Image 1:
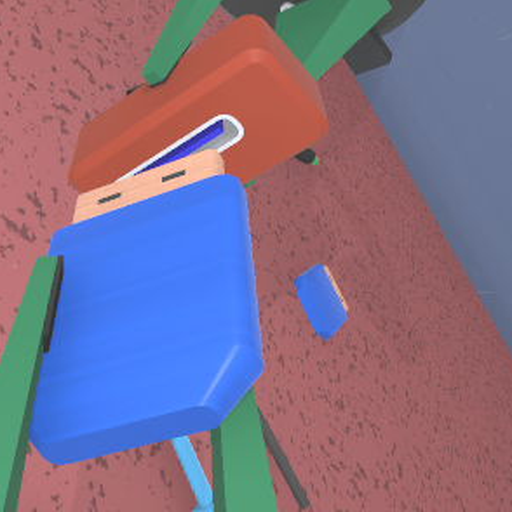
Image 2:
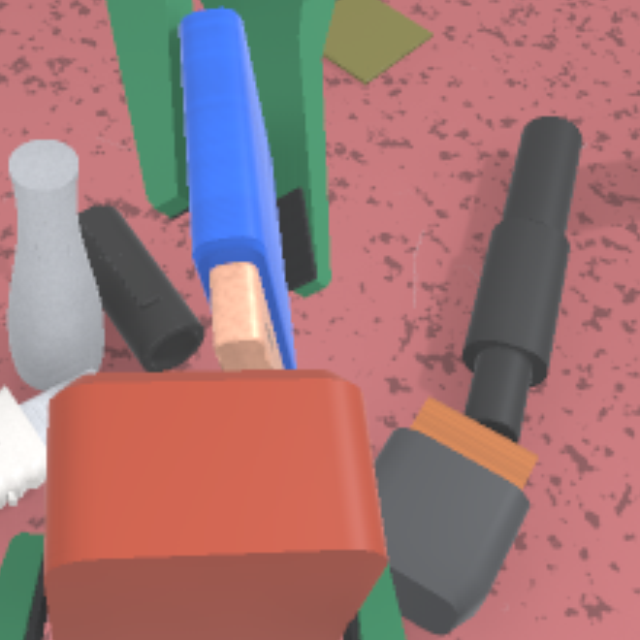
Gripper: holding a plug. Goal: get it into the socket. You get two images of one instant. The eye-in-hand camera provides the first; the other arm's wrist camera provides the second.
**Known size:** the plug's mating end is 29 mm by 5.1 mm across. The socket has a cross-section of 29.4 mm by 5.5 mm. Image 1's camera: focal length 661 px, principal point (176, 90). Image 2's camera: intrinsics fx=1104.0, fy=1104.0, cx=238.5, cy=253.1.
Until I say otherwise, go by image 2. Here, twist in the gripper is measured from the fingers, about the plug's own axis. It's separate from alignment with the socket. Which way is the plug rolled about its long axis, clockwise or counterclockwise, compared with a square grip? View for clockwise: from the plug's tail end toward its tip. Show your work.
Across its tip, its midline runs from (234, 405) to (280, 399)
Square in the fingers, that would run from (239, 410) to (275, 395)
So it's rolled about 30° counterclockwise
So: Counterclockwise
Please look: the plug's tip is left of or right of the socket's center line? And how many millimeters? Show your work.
Tip at (257, 402), socket at (208, 494)
Gap along the axis ≈ 10.8 mm
Pushed straight in, it lands at (265, 496)
Its miss has a component of 56.6 px right
Scale that way ≈ 9.7 px/mm
Offset = 56.6 / 9.7 = 5.8 mm
So: 5.8 mm right
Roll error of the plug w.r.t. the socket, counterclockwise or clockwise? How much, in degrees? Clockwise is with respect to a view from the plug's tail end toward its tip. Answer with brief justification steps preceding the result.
Across its tip, its midline runs from (234, 405) to (280, 399)
Matched to the socket, that would run from (234, 403) to (280, 402)
So it's rolled about 14° clockwise
So: 14° clockwise
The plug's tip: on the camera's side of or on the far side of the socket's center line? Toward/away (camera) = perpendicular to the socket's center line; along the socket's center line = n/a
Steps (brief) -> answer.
Image 2: tip at (257, 402), socket at (208, 494)
Image 1: tip at (149, 181), socket at (175, 161)
Let g be the gap along the axis, d the offset away from image 2's camera, and s the offset to the right in image 2
s ≈ 5.8 mm
In image 2 it looks 9.4 mm out along the axis: 0.93 g - 0.37 d + 0.01 s = 9.4
In image 1 it looks -4.8 mm across the axis (right is positive): -0.83 d - 0.56 s = -4.8
Solving: g = 10.8 mm, d = 1.9 mm
So: Far side
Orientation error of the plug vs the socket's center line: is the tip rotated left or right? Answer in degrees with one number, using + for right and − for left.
0
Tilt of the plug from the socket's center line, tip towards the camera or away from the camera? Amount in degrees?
0°
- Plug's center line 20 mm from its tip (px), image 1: (142, 263)
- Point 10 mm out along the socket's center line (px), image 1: (174, 194)
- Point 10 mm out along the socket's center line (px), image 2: (203, 406)
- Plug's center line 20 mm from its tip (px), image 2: (243, 250)
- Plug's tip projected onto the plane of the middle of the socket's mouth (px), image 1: (152, 145)
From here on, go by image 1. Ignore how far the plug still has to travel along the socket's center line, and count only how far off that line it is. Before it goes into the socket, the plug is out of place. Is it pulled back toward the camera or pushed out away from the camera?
Pulled back
